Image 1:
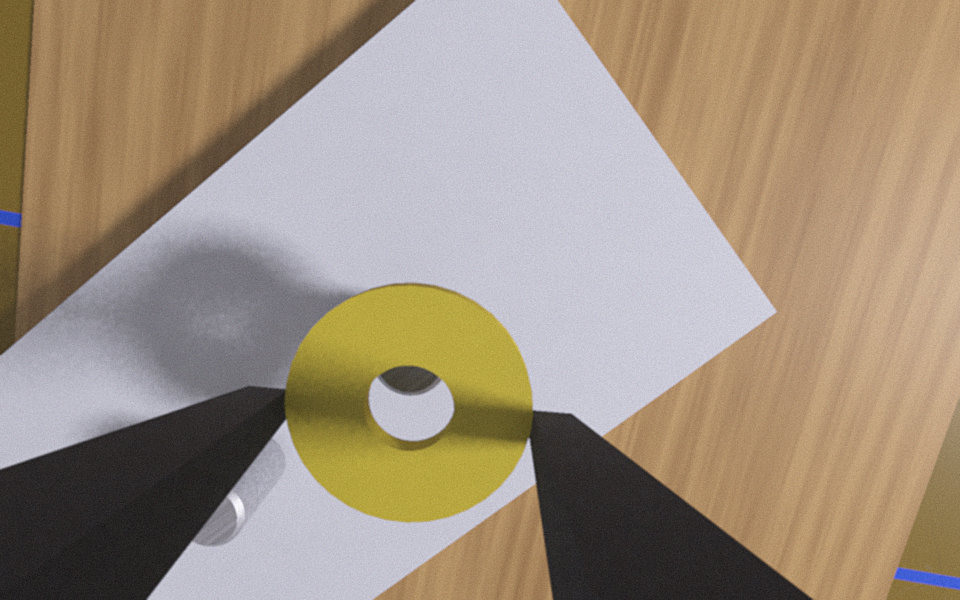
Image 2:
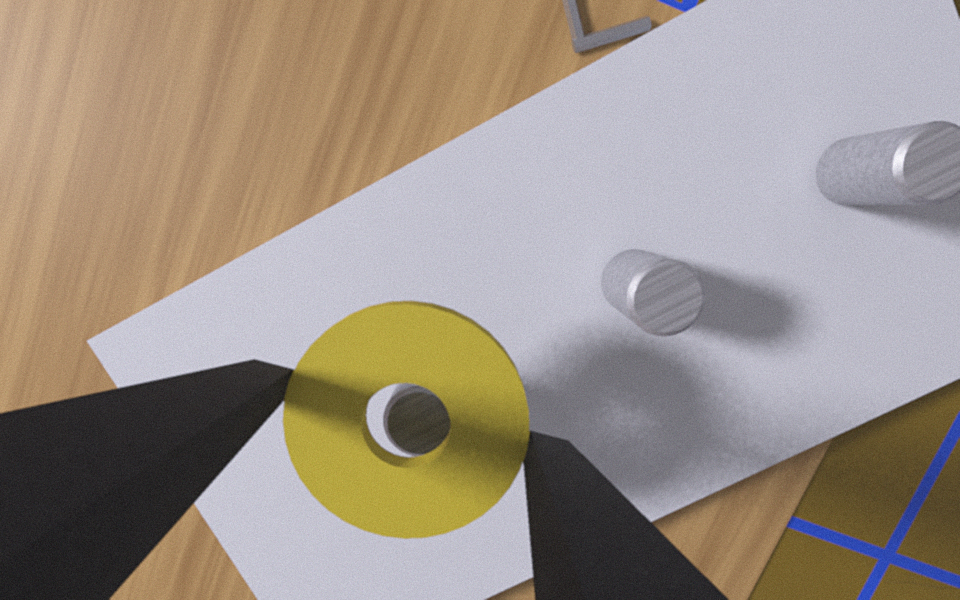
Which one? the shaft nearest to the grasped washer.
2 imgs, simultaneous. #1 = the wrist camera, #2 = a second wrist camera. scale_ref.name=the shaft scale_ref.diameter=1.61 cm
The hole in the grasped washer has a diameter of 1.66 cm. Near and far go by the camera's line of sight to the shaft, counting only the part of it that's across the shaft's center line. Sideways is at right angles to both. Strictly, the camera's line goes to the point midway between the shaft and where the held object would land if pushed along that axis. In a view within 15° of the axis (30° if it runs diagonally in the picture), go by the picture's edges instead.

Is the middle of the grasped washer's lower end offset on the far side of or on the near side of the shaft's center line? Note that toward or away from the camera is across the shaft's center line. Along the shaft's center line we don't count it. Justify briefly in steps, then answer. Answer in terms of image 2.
Image 2: leading end at (409, 416), shaft at (419, 423)
Image 1: leading end at (412, 399), shaft at (409, 360)
Let g be the gap along the axis, d the offset away from image 2's camera, and s the offset to the right in image 2
s ≈ -2.4 mm
In image 2 it looks -0.7 mm out along the axis: 0.39 g + 0.92 d + 0.02 s = -0.7
In image 1 it looks 6.5 mm out along the axis: 0.3 g - 0.91 d + 0.3 s = 6.5
Solving: g = 9.6 mm, d = -4.8 mm
Answer: Near side
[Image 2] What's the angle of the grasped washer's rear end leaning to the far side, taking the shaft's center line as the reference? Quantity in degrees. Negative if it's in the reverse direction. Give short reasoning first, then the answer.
Leading end at (409, 416)
10 mm back along its center line: (401, 438)
If it were straight, that would be at (401, 438)
The difference has a component of 0.0 px to the far side
At about 5.37 px/mm, that's 0.0 / 5.37 = 0.0 mm
Its rear end leans asin(0.0 / 10) = 0° that way
Answer: 0
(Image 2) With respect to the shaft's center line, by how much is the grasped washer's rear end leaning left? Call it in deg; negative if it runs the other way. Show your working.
Leading end at (409, 416)
10 mm back along its center line: (401, 438)
If it were straight, that would be at (401, 438)
The difference has a component of 0.0 px left
At about 5.71 px/mm, that's 0.0 / 5.71 = 0.0 mm
Its rear end leans asin(0.0 / 10) = 0° that way
Answer: 0
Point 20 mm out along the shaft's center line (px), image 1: (393, 392)
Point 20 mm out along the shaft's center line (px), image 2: (406, 467)
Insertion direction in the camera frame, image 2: [0.01, -0.17, 0.99]
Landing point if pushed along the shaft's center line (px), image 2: (415, 399)
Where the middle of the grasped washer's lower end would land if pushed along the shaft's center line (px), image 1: (418, 384)
